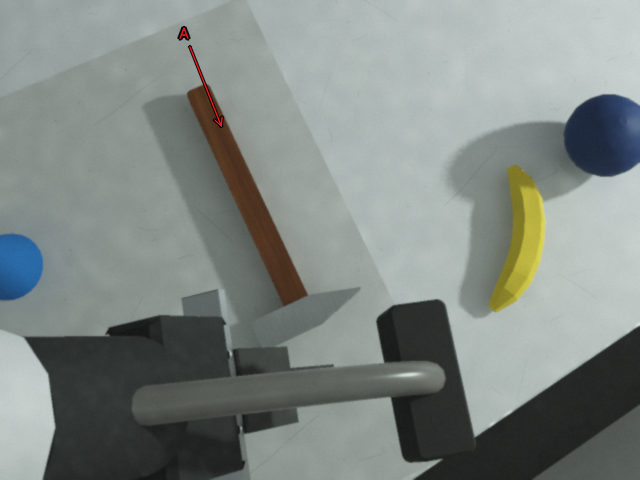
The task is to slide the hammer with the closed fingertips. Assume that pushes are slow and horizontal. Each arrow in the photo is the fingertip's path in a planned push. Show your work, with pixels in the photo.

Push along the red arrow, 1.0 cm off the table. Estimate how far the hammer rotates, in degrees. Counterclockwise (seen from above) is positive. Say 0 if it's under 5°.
Center of mass: (292, 301)
Path: (189, 46) to (221, 125)
Looking along the push, its line passes 0.1 cm right of the center of mass.
That leaves almost no lever to turn it.
Answer: 0
